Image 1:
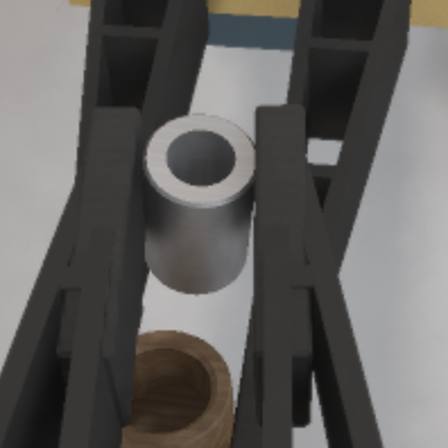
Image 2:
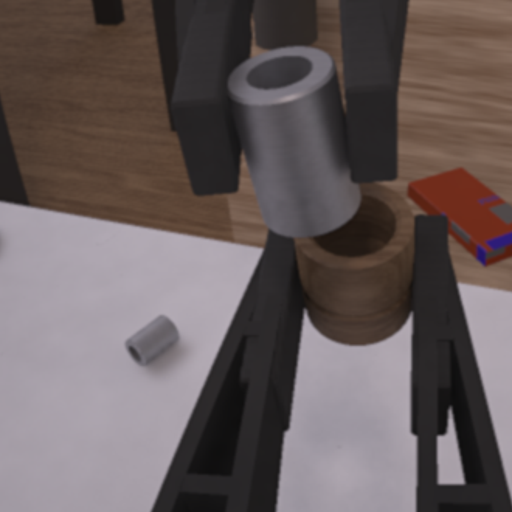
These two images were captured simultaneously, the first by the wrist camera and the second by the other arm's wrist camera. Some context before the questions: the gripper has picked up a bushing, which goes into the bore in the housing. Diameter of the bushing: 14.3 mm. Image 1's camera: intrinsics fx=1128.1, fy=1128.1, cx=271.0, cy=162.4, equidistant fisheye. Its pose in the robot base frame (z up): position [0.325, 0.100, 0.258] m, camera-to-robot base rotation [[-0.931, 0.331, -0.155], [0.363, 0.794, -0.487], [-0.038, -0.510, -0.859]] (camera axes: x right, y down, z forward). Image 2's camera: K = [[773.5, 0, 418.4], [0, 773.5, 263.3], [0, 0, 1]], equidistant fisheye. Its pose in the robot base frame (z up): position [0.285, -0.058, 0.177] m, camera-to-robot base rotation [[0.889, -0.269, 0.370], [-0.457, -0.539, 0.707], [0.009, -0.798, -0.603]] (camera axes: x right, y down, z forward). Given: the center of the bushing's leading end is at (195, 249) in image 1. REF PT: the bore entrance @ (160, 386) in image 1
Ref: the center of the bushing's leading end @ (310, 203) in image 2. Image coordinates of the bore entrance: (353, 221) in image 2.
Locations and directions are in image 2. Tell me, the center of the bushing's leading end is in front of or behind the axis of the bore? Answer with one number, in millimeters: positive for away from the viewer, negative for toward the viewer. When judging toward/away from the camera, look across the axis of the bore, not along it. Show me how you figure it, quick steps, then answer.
Image 2: tip at (310, 203), bore at (353, 221)
Image 1: tip at (195, 249), bore at (160, 386)
Let g be the gap along the axis, d the offset away from image 2's camera, and s the offset to the right in image 2
s ≈ -6.2 mm
In image 2 it looks 2.9 mm out along the axis: 0.69 g + 0.73 d + 0.03 s = 2.9
In image 1 it looks 17.8 mm out along the axis: 0.54 g - 0.83 d + 0.14 s = 17.8
Solving: g = 16.7 mm, d = -11.6 mm
=> -11.6
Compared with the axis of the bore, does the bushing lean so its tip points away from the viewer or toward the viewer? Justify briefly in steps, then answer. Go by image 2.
If it were straight, the bushing would be seen about 45° from end-on
It's seen about 53° from end-on
Its back end leans 53 - 45 = 8° away from the viewer, so its tip points toward the viewer
=> Toward
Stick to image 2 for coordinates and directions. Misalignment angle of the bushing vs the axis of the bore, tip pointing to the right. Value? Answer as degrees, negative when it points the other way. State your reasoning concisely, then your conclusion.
Tip at (310, 203)
20 mm back along its center line: (281, 82)
If it were straight, that would be at (297, 91)
The difference has a component of 15.5 px to the left
At about 7.95 px/mm, that's 15.5 / 7.95 = 1.9 mm
Its back end leans asin(1.9 / 20) = 5° that way, so its tip points to the right
=> 5
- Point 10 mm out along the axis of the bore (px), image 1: (153, 348)
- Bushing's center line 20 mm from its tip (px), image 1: (200, 165)
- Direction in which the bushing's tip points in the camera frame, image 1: [-0.08, 0.59, 0.80]
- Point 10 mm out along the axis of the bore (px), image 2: (349, 177)
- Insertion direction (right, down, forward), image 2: [-0.01, 0.64, 0.76]
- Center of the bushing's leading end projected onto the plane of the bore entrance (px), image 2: (320, 278)
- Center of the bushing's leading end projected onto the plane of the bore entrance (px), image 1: (203, 319)
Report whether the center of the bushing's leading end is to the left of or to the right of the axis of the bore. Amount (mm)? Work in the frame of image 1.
Right, 7.6 mm
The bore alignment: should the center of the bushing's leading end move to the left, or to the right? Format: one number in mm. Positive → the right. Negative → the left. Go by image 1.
-7.6
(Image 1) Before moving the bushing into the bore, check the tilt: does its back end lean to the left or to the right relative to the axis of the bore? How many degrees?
Right, 5 degrees
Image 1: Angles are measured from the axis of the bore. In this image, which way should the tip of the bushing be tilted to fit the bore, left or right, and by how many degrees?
Right, 5 degrees
